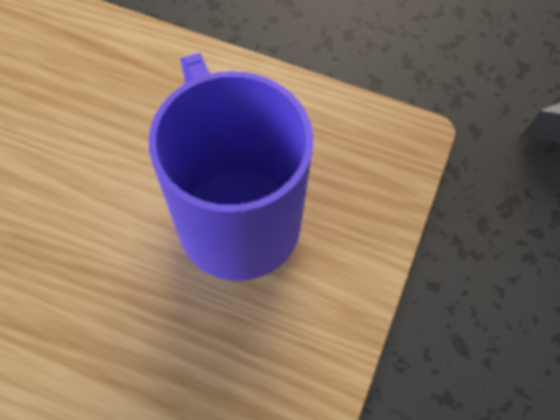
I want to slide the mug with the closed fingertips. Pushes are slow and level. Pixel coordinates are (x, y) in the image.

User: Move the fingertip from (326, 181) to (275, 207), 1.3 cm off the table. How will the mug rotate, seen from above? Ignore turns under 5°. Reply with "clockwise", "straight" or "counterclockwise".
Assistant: clockwise

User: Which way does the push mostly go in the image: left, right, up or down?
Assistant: left
